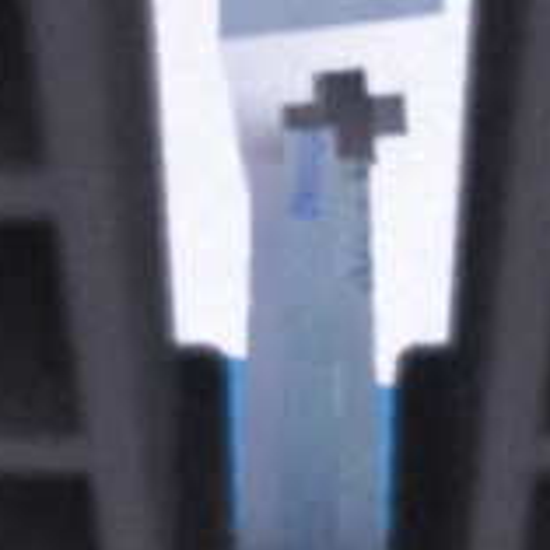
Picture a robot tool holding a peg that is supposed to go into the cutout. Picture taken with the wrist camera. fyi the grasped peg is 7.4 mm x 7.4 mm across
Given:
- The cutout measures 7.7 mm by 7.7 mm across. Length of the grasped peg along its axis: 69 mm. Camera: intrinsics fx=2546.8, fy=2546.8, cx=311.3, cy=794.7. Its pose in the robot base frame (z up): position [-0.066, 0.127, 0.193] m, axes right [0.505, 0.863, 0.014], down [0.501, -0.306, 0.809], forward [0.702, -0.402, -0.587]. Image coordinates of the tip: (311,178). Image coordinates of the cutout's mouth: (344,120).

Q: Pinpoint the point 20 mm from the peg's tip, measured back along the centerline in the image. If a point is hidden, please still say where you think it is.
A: (311,363)

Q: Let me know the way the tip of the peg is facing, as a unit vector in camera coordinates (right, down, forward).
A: [0.00, -0.70, 0.71]

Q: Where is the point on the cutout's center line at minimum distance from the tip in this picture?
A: (344,127)

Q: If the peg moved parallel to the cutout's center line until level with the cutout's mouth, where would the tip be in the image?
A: (311,171)

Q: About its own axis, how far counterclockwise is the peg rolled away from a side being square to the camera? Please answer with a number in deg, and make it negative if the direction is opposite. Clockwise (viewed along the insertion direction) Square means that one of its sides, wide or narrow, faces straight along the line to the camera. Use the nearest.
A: 2

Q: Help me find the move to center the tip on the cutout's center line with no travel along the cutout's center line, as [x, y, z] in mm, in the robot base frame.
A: [-2.4, 3.7, 0.0]

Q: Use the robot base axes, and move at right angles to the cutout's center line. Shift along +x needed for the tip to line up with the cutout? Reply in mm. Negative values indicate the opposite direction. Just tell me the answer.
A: -2

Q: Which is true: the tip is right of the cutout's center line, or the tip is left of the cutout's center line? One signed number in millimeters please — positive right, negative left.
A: -2

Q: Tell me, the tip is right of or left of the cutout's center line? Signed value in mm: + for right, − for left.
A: -2

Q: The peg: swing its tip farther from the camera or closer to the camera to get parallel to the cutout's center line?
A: closer

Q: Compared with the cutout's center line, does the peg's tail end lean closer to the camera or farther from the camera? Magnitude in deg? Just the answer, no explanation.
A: 10° closer

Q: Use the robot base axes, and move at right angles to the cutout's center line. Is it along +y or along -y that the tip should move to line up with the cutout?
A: +y

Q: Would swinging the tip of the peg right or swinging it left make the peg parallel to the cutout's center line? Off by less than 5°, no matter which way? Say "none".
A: none

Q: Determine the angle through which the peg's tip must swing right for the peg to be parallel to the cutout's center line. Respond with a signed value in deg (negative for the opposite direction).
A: -1

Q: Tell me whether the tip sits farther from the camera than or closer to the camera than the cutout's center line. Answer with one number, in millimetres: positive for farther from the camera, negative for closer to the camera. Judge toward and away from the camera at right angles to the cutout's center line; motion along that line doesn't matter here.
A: 4

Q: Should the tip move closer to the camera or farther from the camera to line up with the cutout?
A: closer

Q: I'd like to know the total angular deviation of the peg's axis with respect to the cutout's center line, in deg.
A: 10
